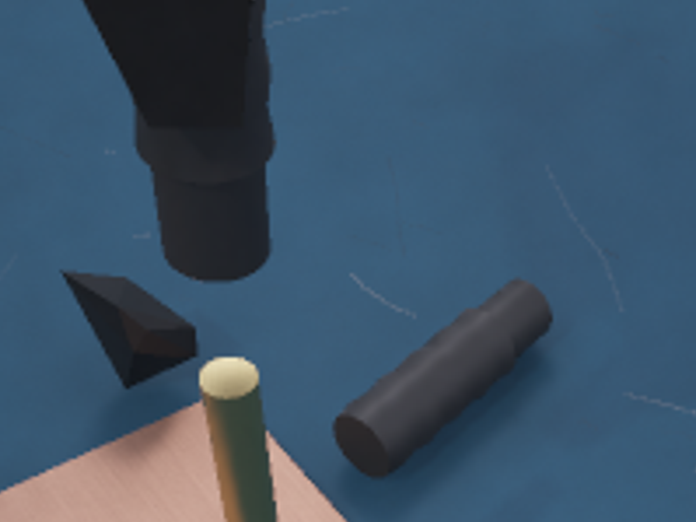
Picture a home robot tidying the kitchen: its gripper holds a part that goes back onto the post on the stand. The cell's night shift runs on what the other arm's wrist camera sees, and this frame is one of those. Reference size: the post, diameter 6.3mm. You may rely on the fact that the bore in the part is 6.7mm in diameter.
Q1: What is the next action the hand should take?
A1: Swing the part's back end 2 degrees left, pivoting on its leading end. Move the part 0.9 mm left and 7.4 mm to the near side. Then push it straight on.
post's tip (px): (228, 377)
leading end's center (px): (217, 249)
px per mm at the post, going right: 9.4
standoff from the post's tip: 10.7 mm
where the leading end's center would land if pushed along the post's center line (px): (229, 330)
